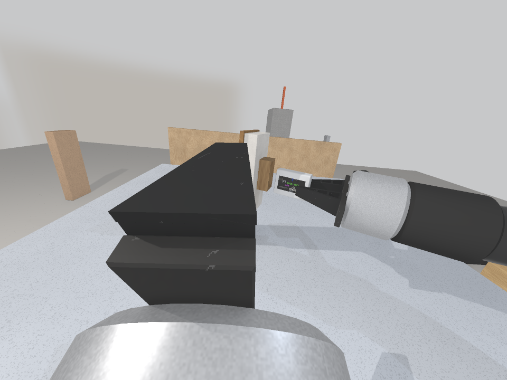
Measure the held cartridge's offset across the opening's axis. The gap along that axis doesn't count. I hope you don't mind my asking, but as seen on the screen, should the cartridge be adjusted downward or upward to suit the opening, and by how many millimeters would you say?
Upward, 6.2 mm

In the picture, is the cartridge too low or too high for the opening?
It's too low in the picture.

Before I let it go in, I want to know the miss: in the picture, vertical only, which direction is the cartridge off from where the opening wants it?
Down

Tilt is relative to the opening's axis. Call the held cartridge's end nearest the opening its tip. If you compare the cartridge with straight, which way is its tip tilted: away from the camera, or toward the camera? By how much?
Away from the camera, 6 degrees
